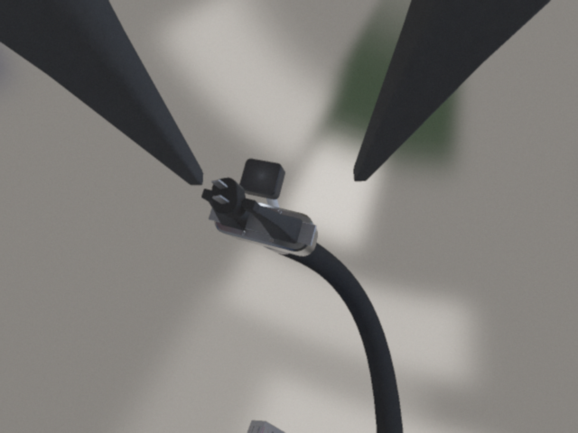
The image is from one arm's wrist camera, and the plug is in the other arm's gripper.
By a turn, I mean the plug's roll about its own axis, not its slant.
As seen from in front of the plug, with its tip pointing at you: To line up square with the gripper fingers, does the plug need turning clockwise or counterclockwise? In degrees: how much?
clockwise, 22.9°

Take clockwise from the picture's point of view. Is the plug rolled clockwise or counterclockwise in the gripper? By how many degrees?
counterclockwise, 22.9°

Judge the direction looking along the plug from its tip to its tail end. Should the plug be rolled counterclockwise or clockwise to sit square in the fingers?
clockwise

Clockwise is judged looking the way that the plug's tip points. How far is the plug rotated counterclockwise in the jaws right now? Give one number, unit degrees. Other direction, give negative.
-22.9
